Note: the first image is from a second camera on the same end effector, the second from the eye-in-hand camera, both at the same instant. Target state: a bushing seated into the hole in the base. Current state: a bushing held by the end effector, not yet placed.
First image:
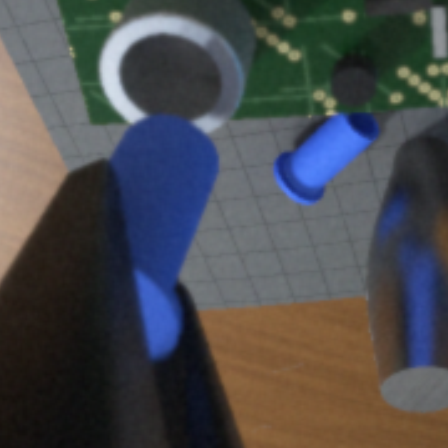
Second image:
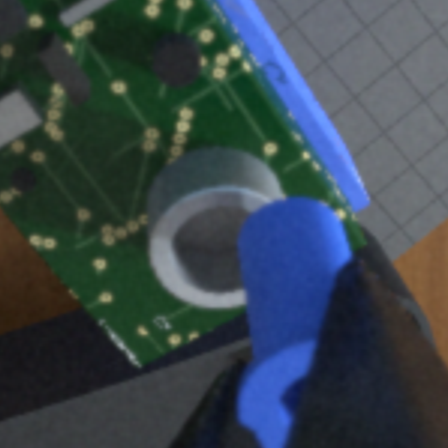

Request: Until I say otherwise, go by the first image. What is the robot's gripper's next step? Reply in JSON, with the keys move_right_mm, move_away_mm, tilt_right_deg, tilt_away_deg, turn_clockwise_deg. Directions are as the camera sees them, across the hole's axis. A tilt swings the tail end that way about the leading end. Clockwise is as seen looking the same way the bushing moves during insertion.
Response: {"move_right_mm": -4.2, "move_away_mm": -9.4, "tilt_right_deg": 3, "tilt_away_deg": 2, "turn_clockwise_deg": 0}

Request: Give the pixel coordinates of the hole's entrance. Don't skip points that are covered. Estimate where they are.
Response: (169, 79)

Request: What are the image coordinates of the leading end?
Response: (169, 158)

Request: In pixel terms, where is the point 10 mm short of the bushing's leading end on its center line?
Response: (150, 198)

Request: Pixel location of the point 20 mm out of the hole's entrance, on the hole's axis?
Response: (134, 161)

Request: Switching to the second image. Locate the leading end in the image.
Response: (291, 241)

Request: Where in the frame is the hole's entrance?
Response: (222, 251)

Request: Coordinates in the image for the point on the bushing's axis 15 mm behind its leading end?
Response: (304, 305)

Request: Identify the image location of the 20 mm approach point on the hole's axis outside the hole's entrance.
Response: (237, 330)

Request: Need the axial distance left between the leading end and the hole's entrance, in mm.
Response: 5 mm

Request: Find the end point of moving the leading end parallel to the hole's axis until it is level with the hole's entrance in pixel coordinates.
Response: (285, 221)

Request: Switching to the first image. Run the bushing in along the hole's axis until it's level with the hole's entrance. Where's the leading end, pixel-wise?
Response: (177, 136)

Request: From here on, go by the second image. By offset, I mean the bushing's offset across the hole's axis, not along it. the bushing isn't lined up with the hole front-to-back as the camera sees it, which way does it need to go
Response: back, away from the camera
